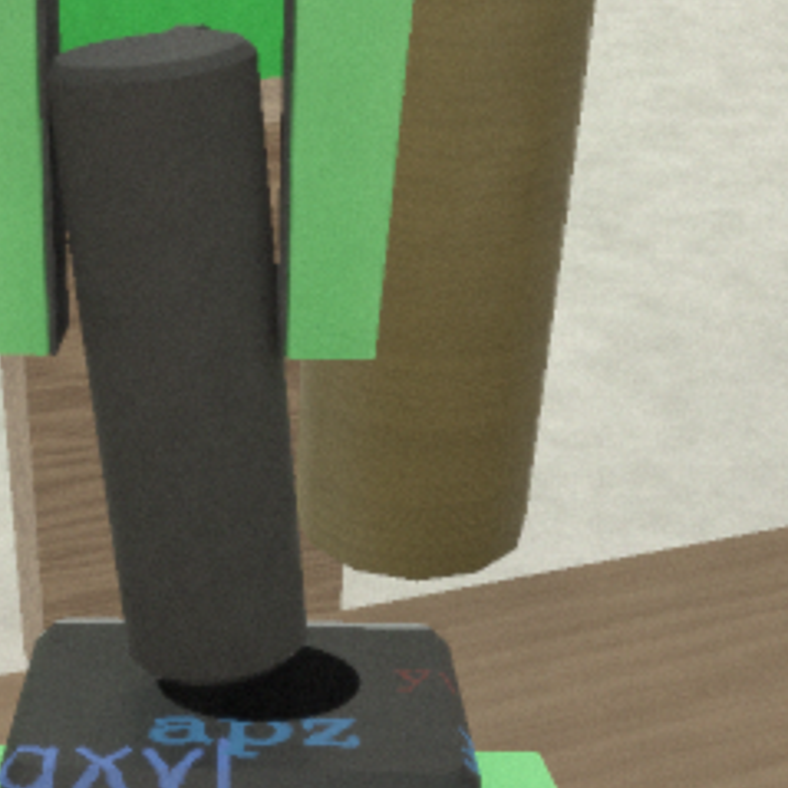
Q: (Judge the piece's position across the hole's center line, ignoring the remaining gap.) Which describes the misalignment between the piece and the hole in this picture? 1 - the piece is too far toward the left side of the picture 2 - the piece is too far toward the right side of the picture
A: 1
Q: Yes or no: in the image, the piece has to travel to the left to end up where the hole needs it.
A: No
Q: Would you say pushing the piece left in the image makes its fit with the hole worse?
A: Yes
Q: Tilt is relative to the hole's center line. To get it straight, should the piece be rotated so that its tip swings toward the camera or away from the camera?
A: Toward the camera
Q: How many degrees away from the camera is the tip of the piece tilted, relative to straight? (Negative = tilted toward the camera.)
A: 4°
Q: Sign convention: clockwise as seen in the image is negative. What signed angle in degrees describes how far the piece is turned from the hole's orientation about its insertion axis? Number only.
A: -16
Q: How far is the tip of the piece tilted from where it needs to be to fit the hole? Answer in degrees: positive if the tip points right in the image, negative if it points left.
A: +6°
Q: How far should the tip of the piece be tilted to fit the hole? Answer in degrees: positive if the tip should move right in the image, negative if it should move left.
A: -6°
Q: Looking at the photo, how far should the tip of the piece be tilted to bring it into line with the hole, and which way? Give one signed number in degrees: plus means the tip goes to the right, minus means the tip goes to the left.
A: -6°
